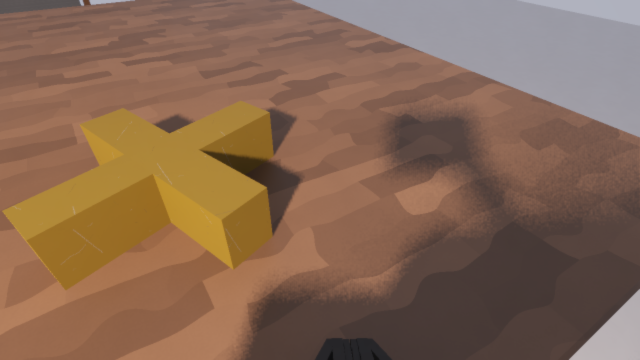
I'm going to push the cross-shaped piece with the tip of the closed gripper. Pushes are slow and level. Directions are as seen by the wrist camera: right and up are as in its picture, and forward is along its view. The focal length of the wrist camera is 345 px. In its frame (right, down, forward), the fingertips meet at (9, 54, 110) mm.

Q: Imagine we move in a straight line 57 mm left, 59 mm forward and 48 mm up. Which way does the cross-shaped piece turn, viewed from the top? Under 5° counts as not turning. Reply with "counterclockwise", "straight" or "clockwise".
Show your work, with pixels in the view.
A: The push goes from (349, 349) to (222, 193).
In the view, it goes mostly up.
The center of mass is at (170, 177). Projected to the push's height, it's at (173, 186).
The push's line passes right of the center of mass.
Pushing up, right of the center of mass, turns it counterclockwise.
Answer: counterclockwise
